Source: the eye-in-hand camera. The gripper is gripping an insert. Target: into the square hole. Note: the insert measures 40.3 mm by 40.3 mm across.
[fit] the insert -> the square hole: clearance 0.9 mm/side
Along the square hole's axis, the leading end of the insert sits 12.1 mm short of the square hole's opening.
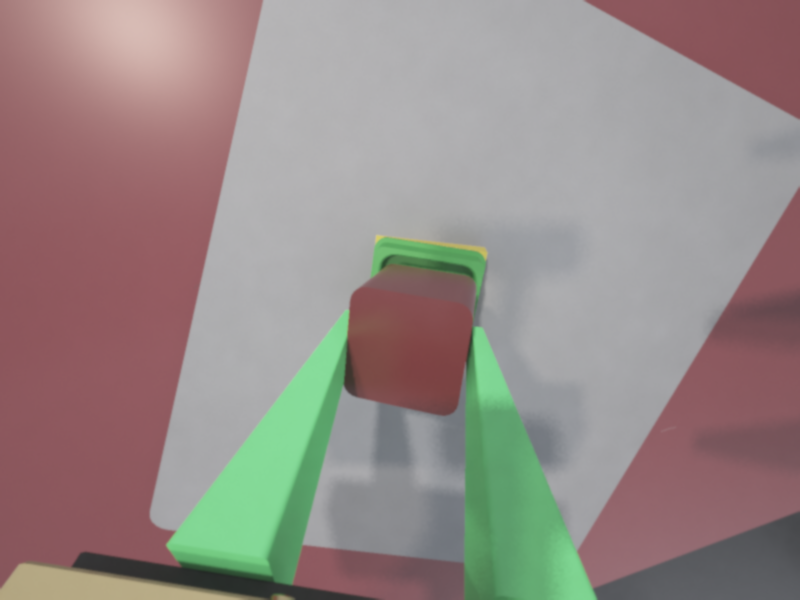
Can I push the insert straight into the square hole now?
Not yet. Swing the insert's back end 8° right and 2° away from the camera, pivoting on its leading end. Move the insert 0.8 mm left. Then guide it straight in.
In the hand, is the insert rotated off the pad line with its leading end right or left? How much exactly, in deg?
Right, 8°
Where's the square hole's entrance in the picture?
[422, 305]
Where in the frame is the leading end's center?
[423, 315]
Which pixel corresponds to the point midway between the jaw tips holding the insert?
[412, 328]
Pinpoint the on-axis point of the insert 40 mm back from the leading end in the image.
[404, 352]
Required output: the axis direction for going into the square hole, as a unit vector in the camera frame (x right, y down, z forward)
[0.08, -0.30, 0.95]
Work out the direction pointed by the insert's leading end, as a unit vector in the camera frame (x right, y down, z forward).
[0.21, -0.25, 0.95]
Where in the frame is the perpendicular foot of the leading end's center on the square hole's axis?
[421, 315]
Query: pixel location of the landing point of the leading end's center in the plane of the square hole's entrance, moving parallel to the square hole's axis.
[423, 306]
